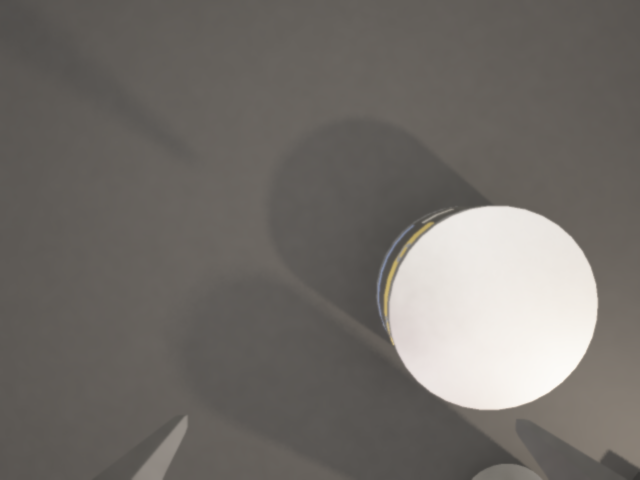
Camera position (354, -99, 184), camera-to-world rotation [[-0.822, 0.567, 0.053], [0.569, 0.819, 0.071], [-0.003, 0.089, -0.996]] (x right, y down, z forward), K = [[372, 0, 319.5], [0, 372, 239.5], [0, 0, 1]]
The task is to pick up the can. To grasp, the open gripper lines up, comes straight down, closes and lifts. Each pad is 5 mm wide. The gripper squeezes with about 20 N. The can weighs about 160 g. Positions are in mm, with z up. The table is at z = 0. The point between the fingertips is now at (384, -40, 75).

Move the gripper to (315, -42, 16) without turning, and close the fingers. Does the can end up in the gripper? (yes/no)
yes

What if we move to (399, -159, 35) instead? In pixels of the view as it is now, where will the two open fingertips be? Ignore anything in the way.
(12, 145) and (268, 147)

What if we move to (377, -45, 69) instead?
(201, 386) and (515, 389)

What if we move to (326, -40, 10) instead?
(334, 276) and (547, 278)
